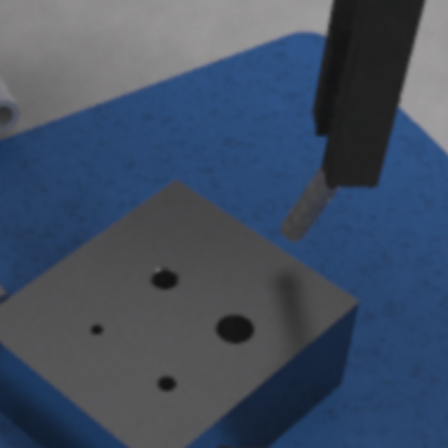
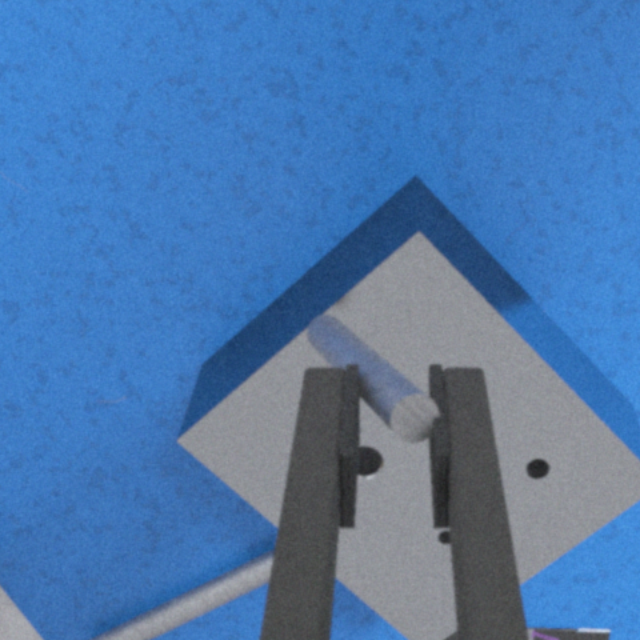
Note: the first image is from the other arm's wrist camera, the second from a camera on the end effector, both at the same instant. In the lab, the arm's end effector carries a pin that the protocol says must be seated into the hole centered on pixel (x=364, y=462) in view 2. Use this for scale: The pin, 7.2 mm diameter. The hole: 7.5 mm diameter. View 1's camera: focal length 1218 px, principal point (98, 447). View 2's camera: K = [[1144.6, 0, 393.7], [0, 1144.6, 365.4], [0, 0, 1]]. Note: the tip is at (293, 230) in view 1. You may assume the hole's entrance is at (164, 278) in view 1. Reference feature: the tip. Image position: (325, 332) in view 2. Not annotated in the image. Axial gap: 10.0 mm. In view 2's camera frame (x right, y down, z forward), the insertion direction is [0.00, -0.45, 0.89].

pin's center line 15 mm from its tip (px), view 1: (312, 201)
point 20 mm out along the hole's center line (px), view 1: (165, 226)
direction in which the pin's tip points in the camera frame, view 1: [-0.20, 0.33, 0.92]
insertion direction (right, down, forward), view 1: [0.03, 0.58, 0.82]
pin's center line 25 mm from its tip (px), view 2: (355, 361)
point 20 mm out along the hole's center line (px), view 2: (362, 515)
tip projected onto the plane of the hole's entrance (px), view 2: (328, 311)
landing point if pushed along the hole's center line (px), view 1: (289, 255)
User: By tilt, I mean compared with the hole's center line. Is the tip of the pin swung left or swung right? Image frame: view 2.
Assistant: It's swung left.
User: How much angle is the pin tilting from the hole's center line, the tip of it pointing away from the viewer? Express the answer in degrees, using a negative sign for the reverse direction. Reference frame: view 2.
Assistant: 15
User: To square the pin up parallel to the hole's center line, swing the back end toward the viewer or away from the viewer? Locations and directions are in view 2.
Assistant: away
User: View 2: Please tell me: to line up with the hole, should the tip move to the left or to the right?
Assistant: right
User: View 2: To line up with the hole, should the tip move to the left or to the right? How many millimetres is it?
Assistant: 10.0 mm right
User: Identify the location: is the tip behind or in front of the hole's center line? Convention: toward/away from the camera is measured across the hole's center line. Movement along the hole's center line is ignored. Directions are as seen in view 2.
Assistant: in front
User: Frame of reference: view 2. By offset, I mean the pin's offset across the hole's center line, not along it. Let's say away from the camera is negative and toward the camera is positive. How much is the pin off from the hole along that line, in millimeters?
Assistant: +34.8 mm
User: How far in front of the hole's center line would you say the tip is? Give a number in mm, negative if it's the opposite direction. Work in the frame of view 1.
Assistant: -11.8
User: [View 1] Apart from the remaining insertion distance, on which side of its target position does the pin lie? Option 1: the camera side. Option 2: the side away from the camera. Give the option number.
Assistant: 2
